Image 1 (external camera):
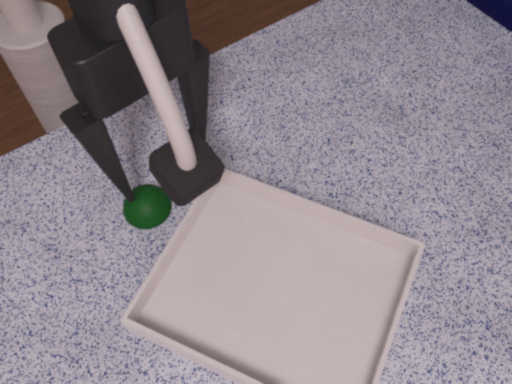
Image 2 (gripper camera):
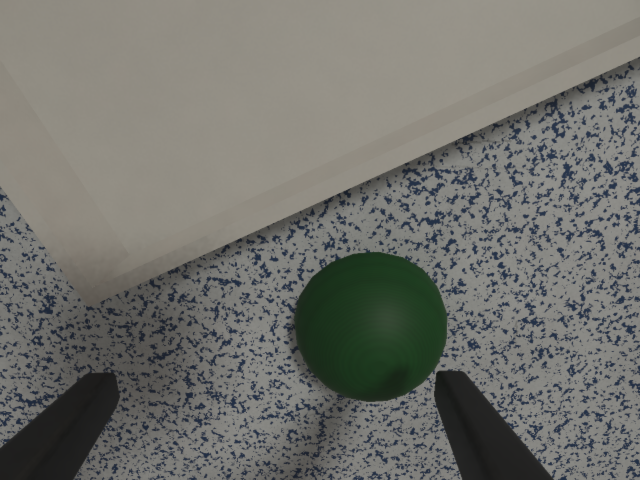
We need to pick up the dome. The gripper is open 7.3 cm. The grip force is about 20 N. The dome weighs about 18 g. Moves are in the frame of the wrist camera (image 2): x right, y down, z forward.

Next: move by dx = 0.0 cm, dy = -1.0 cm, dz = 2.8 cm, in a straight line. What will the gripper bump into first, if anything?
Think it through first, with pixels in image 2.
Path of the gripper's tip: (276, 385) to (285, 320)
Height above the table: 4.0 cm to 1.0 cm
After 1.9 cm, a finger hits the dome at (417, 349).
Answer: The dome

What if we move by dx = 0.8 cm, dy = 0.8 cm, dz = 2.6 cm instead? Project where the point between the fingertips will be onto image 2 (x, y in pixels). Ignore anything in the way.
(314, 382)

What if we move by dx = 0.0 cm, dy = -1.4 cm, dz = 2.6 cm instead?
(284, 306)
